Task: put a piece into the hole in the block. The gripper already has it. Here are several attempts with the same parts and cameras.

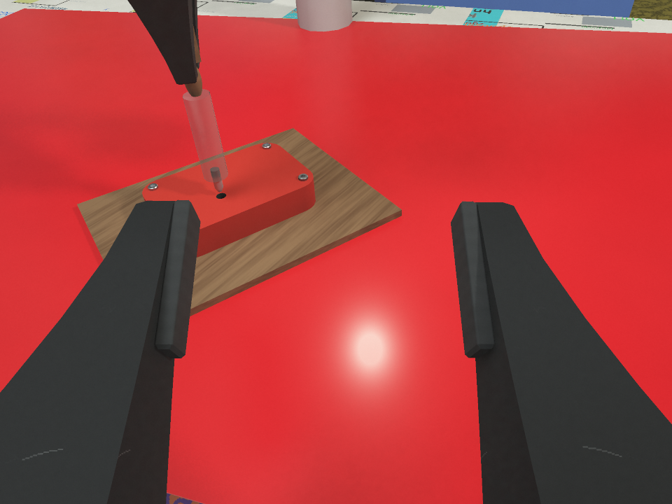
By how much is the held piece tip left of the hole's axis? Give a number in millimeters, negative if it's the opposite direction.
0.0
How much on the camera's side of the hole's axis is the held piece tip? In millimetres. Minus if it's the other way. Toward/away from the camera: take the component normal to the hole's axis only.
0.0
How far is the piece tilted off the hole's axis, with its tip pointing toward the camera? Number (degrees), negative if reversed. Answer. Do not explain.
0
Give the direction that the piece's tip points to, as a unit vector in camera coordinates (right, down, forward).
[0.05, 0.75, 0.66]

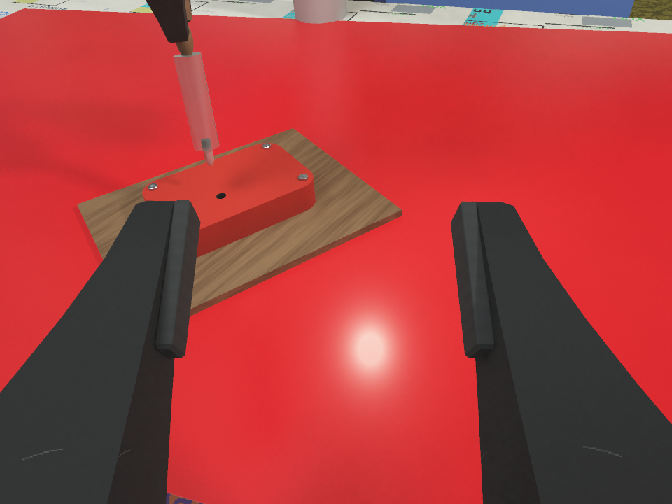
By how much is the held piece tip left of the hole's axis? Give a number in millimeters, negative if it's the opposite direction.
1.0
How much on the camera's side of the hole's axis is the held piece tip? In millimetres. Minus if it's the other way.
-1.7
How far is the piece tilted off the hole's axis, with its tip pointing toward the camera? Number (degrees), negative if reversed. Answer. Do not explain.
11
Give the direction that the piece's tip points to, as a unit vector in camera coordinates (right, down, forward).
[0.08, 0.86, 0.50]

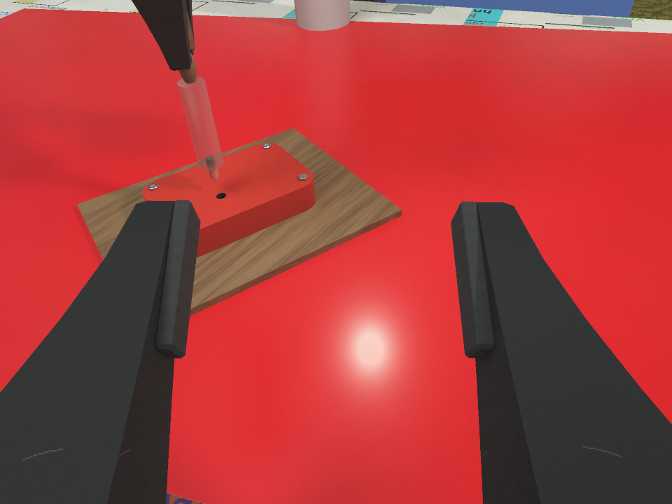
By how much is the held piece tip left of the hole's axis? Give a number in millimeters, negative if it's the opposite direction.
0.8
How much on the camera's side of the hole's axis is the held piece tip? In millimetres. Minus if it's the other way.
-2.6
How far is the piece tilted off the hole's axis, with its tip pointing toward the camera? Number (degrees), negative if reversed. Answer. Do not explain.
0
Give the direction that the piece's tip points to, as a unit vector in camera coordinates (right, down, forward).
[0.05, 0.75, 0.66]

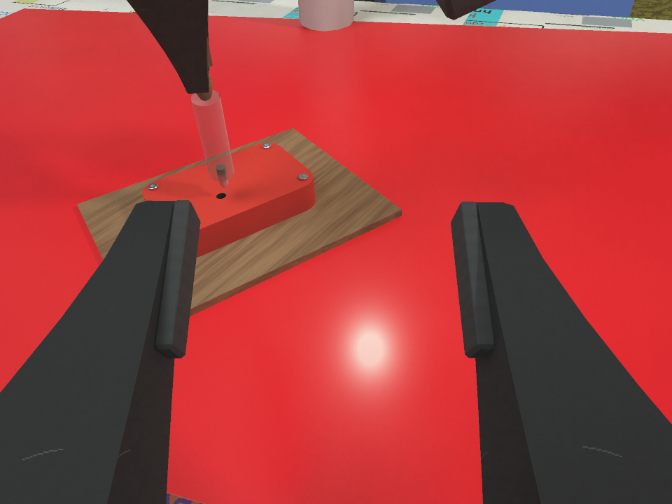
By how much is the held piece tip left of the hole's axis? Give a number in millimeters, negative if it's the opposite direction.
-2.2
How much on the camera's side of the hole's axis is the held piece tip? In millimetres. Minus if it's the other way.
3.3
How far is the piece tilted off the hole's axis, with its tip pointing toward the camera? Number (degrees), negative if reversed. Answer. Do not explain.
-10
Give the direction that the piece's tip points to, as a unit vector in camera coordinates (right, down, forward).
[-0.02, 0.63, 0.78]

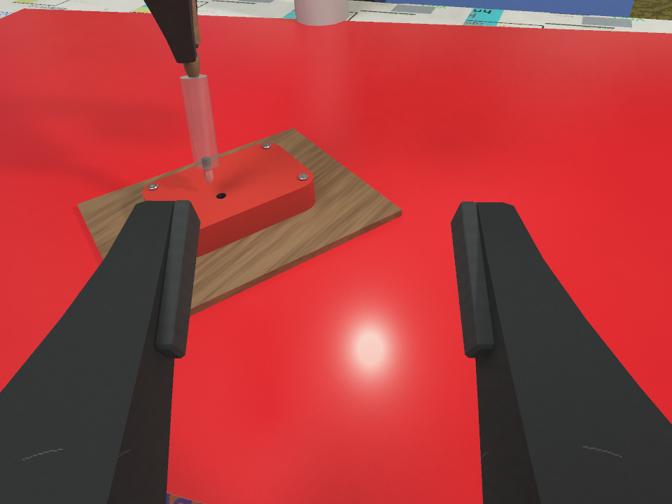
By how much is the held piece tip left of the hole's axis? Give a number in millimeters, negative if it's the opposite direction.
3.1
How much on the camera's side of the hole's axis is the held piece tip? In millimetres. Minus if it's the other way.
-2.0
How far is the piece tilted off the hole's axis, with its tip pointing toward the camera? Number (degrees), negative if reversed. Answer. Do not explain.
13
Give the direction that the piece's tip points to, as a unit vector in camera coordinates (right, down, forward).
[0.03, 0.88, 0.47]

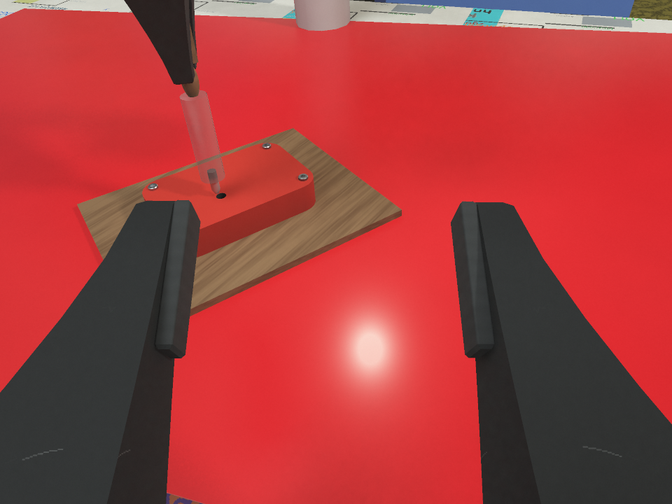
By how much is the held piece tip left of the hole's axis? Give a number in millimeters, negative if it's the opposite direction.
1.4
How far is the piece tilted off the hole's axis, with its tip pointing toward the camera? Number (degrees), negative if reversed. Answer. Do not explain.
2
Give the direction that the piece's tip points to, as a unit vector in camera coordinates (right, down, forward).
[0.06, 0.77, 0.63]

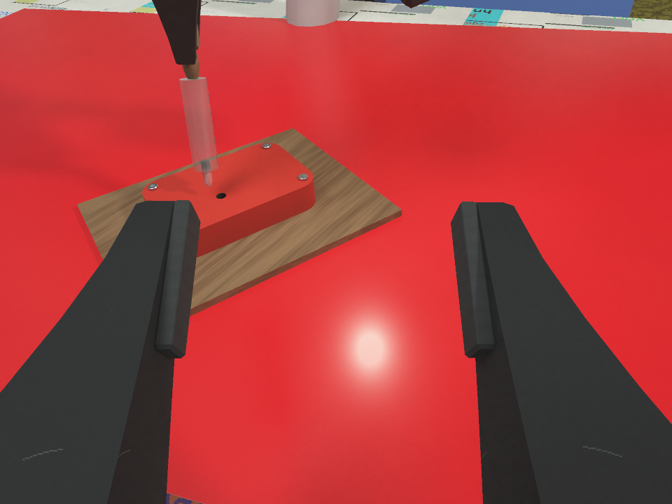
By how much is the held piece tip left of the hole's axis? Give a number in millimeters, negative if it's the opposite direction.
3.8
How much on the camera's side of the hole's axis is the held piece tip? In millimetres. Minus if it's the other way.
0.3
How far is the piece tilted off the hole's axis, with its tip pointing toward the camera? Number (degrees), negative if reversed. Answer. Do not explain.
15
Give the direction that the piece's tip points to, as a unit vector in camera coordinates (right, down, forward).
[0.03, 0.90, 0.43]

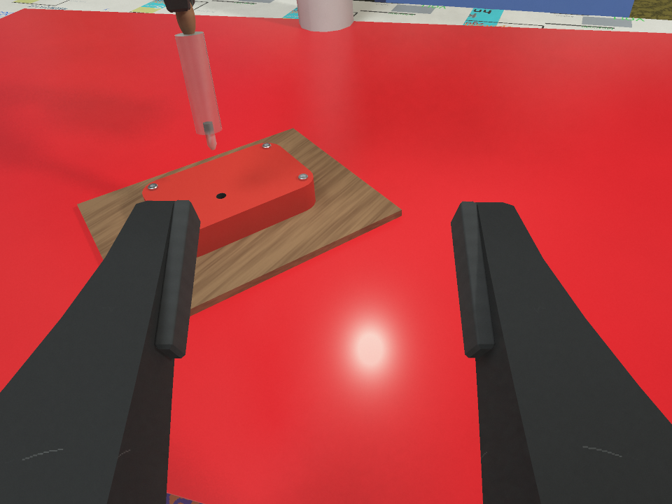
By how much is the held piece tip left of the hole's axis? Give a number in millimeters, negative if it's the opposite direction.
-1.2
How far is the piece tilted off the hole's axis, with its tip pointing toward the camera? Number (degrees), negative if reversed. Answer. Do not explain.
10
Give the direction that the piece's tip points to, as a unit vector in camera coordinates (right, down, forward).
[0.07, 0.85, 0.52]
